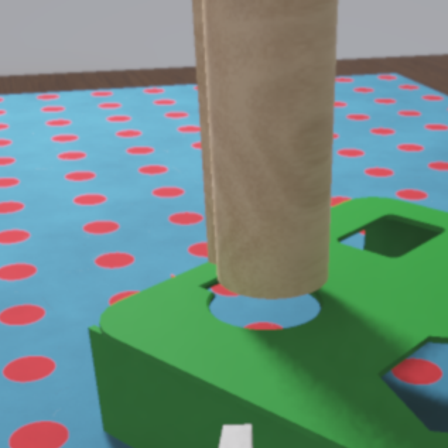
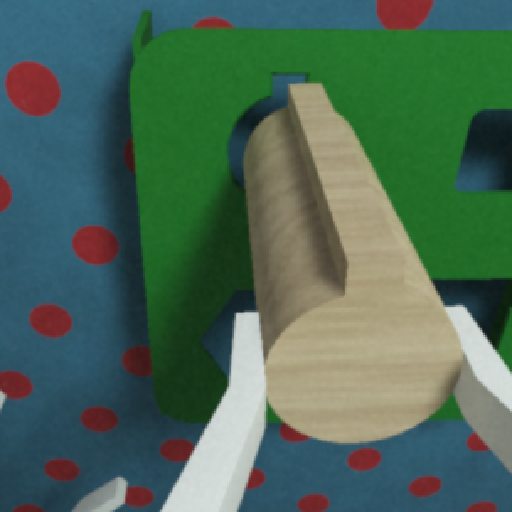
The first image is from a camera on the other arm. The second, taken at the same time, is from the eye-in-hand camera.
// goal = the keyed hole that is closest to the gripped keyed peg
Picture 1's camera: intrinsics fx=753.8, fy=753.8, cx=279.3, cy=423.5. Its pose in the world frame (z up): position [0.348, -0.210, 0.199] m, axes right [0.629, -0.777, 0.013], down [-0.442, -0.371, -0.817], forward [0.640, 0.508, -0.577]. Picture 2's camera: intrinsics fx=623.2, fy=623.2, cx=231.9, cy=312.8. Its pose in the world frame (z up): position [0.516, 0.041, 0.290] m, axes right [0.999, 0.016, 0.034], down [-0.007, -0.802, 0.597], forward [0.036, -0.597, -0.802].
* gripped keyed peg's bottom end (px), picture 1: [272, 274]
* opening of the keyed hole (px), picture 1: [265, 301]
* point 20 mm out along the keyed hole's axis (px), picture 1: [265, 250]
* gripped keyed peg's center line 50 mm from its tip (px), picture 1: [271, 133]
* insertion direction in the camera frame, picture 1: [-0.01, 0.82, 0.58]
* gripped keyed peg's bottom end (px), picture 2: [301, 162]
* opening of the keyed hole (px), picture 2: [284, 153]
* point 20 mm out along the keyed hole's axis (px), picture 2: [290, 176]
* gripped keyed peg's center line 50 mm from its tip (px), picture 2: [320, 230]
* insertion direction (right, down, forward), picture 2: [-0.03, -0.60, 0.80]
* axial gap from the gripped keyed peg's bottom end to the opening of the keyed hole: 8.9 mm
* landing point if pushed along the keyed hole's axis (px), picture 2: [298, 152]
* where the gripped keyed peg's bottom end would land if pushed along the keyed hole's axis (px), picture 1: [272, 296]

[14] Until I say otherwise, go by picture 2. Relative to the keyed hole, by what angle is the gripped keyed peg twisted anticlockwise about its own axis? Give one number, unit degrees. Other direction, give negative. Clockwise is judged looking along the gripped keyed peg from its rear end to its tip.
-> +2

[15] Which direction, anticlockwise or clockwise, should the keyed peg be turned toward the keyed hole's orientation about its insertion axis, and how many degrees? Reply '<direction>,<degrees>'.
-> clockwise,2

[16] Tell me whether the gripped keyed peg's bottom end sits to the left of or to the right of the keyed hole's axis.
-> right

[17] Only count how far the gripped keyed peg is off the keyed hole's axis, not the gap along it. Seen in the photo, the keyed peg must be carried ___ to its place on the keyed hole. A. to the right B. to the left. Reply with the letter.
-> B

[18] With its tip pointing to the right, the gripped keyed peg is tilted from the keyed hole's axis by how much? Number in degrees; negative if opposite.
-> 0
